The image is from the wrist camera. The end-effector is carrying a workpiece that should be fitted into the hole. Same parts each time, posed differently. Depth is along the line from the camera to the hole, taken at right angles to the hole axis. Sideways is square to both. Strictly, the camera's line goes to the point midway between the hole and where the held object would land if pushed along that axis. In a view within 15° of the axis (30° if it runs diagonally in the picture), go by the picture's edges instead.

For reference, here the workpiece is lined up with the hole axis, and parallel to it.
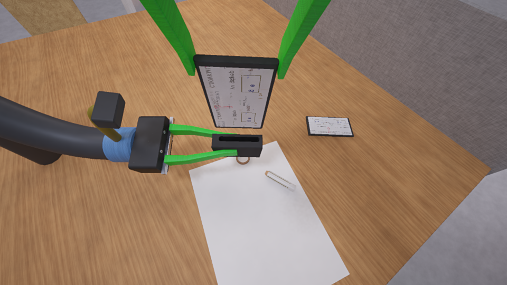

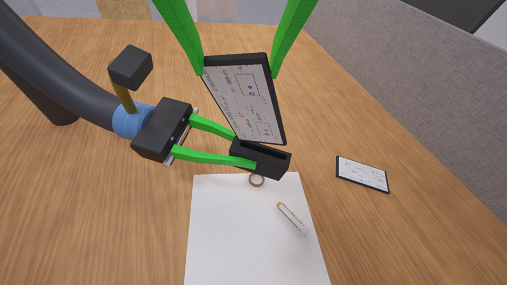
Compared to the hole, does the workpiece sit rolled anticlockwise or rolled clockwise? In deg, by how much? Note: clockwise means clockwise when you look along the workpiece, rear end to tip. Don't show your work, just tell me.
anticlockwise, 0.9°

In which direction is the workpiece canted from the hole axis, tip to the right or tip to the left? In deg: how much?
right, 21.4°

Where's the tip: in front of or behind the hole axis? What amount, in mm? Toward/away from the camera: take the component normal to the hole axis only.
behind, 4.9 mm

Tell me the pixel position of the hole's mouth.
(263, 150)

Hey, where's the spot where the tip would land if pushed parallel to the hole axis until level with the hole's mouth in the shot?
(260, 145)

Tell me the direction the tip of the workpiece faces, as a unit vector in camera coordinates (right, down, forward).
[0.26, 0.51, 0.82]

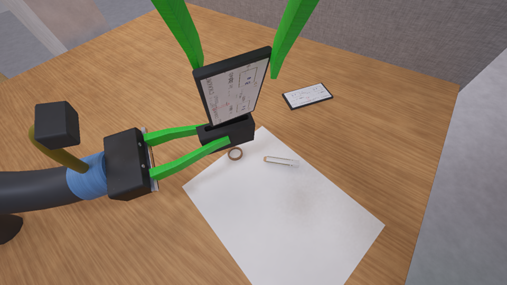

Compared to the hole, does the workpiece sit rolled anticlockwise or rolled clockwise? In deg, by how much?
anticlockwise, 4.9°

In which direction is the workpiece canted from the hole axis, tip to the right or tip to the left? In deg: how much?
left, 2.6°

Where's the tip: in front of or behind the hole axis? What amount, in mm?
behind, 1.2 mm

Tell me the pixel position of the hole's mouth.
(227, 122)

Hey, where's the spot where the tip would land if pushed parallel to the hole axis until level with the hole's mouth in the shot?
(233, 121)

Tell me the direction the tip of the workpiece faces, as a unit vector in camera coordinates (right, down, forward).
[-0.11, 0.21, 0.97]

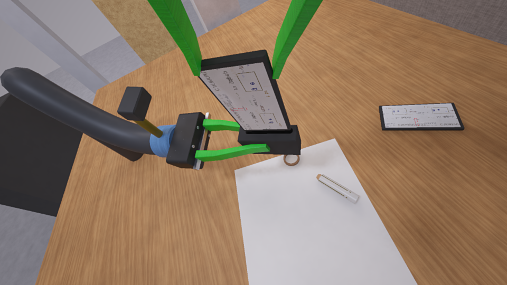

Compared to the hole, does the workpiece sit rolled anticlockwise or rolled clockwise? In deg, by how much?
0.0°

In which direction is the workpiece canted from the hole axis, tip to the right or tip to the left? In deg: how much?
0.0°

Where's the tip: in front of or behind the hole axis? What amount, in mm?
behind, 0.2 mm

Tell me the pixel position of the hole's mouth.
(268, 131)

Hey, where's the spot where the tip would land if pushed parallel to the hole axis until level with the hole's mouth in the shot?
(267, 131)

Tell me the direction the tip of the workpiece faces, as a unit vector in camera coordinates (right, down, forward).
[0.31, 0.36, 0.88]

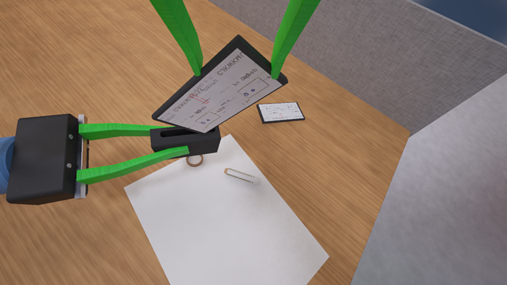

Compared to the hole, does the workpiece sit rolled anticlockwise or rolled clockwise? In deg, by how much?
clockwise, 7.4°

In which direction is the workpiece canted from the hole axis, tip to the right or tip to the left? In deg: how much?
left, 34.9°

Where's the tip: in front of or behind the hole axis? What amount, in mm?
in front, 1.0 mm

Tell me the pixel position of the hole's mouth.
(189, 131)

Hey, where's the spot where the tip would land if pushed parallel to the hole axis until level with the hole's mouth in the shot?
(182, 132)

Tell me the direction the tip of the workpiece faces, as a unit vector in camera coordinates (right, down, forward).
[-0.76, 0.35, 0.55]

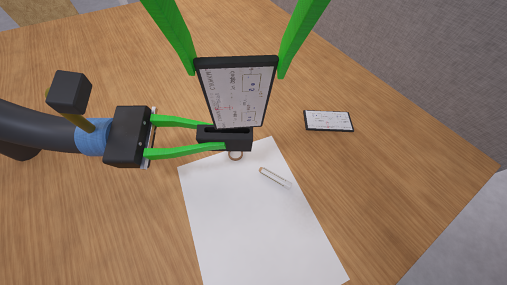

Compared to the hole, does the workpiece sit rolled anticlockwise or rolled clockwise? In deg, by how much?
anticlockwise, 5.7°

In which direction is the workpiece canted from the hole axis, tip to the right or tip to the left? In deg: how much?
0.0°

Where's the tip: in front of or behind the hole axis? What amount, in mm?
in front, 3.7 mm

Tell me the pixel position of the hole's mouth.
(227, 130)

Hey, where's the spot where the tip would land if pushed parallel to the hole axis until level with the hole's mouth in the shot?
(239, 131)

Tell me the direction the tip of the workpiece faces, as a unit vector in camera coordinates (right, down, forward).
[-0.06, 0.33, 0.94]

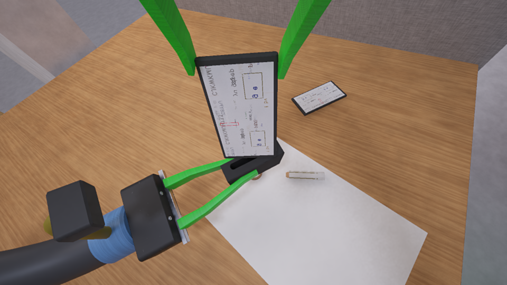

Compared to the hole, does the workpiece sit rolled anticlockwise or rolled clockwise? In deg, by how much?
clockwise, 27.6°

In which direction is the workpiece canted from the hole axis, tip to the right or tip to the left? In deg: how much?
right, 2.8°

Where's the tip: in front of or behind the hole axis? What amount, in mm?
in front, 2.1 mm

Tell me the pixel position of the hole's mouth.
(253, 156)

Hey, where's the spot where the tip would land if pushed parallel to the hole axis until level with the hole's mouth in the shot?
(250, 157)

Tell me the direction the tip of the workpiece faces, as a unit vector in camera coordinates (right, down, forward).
[0.08, 0.67, 0.74]

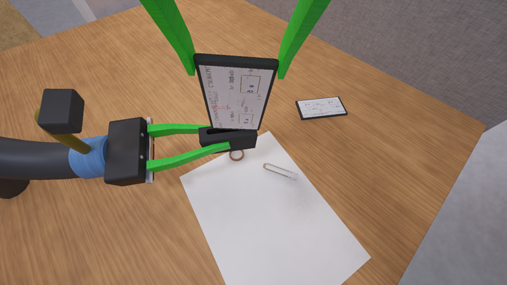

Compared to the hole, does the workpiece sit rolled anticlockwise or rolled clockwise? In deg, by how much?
clockwise, 9.5°

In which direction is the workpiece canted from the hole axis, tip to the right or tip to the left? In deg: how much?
left, 2.2°

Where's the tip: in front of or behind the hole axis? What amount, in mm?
in front, 4.3 mm

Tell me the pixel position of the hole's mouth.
(229, 129)

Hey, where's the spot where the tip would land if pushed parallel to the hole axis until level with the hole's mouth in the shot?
(235, 131)

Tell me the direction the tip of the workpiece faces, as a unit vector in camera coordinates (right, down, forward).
[-0.10, 0.35, 0.93]
